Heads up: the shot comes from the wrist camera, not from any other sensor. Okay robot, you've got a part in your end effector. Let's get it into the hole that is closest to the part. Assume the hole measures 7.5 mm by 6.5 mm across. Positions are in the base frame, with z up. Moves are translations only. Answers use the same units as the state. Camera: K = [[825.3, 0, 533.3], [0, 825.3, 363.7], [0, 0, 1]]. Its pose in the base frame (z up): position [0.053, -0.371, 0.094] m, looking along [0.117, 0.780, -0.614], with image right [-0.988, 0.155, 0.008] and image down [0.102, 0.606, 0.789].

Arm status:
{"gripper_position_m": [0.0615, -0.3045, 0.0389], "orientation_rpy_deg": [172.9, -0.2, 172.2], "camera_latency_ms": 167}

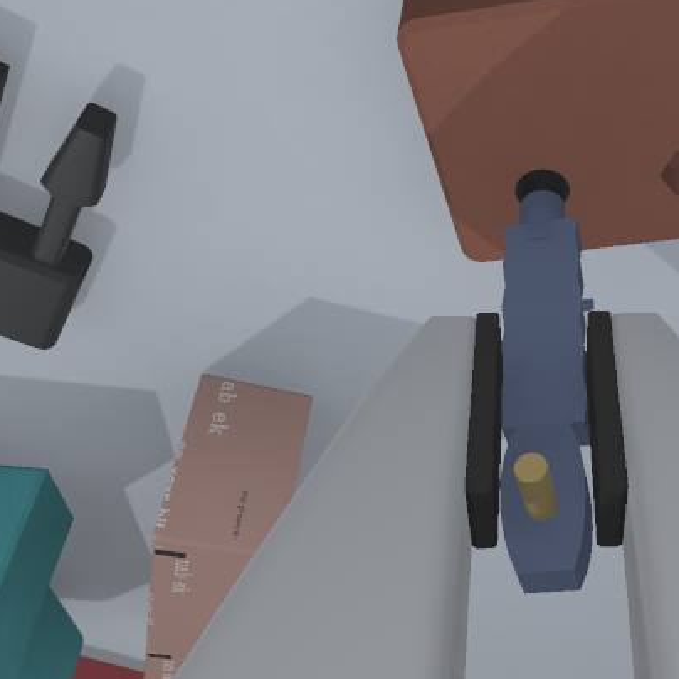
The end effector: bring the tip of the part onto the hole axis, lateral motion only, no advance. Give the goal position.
[0.0615, -0.3044, 0.0389]
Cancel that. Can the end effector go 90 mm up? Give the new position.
[0.0615, -0.3045, 0.1289]
